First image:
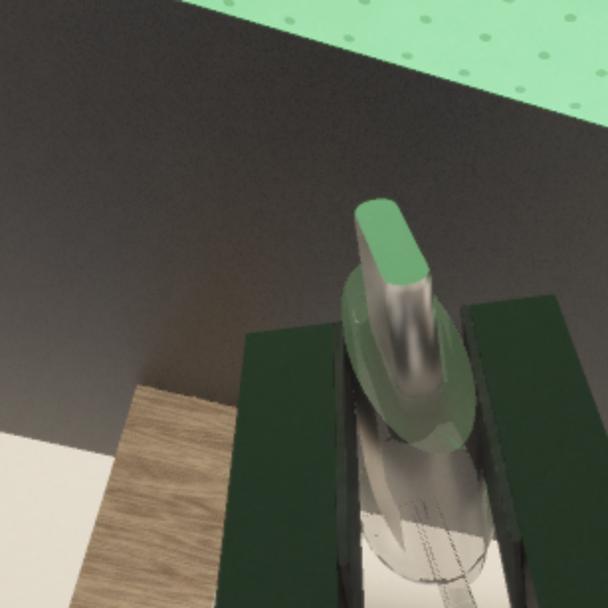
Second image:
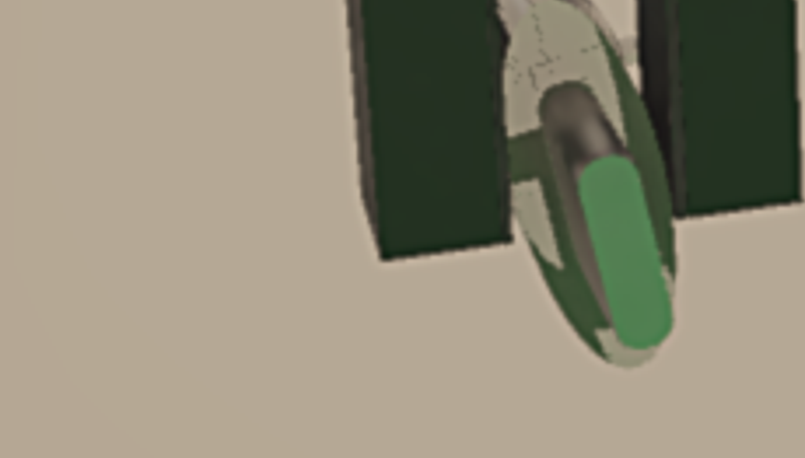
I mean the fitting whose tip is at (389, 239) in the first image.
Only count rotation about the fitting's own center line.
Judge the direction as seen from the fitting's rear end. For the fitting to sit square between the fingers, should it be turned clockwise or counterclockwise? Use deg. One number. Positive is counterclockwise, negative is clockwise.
+10.5

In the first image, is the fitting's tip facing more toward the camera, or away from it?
toward

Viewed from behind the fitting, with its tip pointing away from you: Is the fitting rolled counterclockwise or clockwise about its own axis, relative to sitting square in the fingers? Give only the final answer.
clockwise
